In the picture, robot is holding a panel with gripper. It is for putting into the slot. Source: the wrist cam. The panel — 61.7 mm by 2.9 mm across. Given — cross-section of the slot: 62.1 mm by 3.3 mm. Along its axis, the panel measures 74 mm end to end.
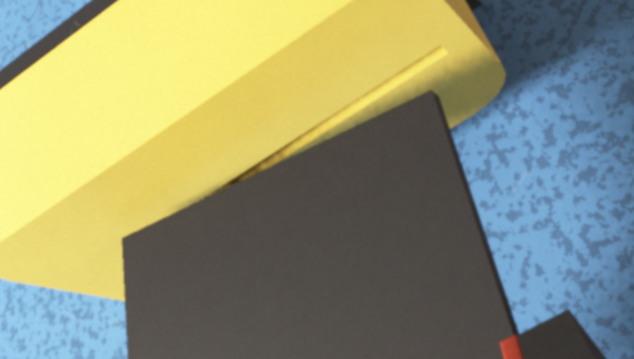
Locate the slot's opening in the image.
[296, 144]
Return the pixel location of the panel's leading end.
[269, 171]
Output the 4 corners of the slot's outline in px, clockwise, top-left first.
[158, 227], [440, 45], [448, 53], [170, 230]
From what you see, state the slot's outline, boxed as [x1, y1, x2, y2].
[158, 45, 448, 230]
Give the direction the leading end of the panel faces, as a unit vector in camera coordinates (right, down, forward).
[-0.22, -0.81, 0.55]
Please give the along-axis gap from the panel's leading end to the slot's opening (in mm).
6
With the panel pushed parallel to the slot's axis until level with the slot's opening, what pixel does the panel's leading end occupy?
[260, 141]
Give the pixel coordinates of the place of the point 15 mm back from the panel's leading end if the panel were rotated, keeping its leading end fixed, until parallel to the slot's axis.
[294, 253]
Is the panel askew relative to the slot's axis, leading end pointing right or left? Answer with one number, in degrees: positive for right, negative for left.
6
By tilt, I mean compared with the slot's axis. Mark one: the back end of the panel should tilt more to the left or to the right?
right
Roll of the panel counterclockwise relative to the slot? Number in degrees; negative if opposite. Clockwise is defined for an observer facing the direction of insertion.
-1
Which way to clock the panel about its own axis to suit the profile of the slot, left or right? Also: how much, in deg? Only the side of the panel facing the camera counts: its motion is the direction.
1° left
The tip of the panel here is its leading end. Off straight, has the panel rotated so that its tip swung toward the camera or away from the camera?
Toward the camera
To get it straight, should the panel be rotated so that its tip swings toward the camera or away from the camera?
Away from the camera
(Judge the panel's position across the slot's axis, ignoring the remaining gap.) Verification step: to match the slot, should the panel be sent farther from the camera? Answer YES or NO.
YES
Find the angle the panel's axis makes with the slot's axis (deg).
7
